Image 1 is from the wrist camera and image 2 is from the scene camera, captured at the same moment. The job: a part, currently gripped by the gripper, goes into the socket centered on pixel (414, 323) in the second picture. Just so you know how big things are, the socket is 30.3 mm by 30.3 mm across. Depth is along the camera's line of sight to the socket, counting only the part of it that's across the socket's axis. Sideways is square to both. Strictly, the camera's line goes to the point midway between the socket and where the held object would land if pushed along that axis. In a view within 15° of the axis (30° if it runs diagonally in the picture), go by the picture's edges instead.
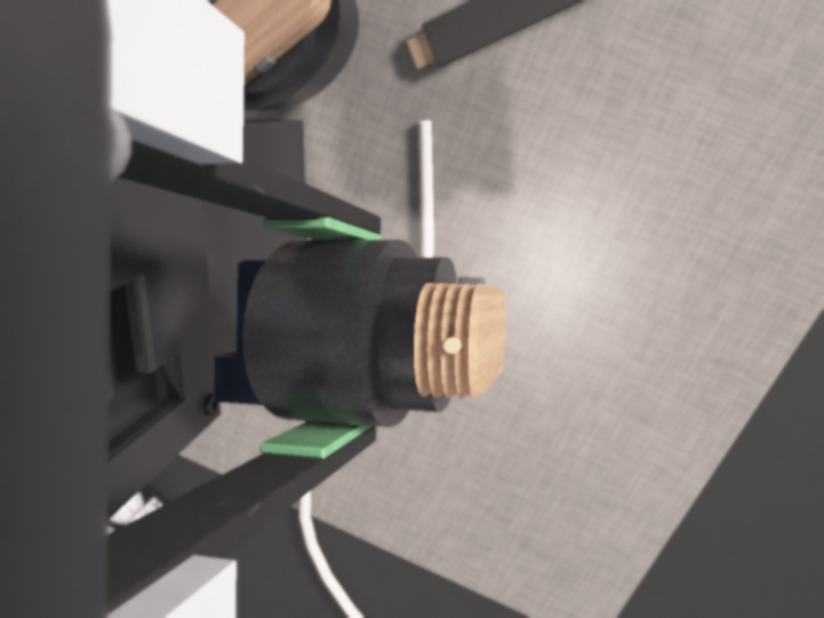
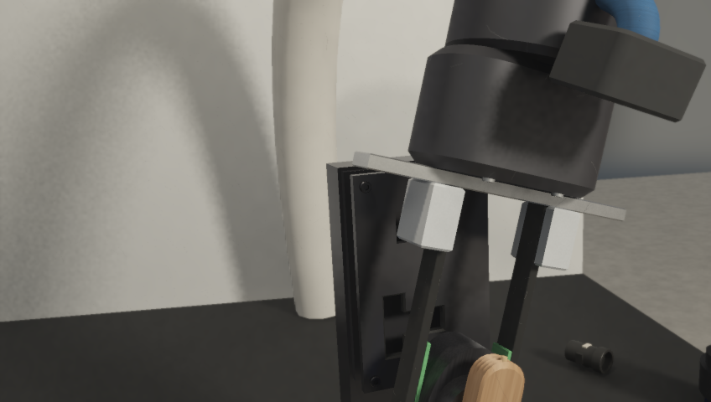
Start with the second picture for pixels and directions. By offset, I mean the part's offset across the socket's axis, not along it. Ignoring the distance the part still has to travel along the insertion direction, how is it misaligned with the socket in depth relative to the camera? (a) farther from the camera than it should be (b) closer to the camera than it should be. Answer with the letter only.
a
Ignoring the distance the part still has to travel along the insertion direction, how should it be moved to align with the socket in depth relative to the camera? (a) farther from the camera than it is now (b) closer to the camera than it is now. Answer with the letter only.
b
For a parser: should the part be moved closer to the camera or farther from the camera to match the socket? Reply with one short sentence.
It should be moved closer to the camera.
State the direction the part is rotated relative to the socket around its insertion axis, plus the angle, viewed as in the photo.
clockwise, 16°
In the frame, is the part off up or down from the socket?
down
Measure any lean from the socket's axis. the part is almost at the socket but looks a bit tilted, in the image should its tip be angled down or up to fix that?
its tip should be angled up.
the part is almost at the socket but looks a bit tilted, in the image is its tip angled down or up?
its tip is angled down.
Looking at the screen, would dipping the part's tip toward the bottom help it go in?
No
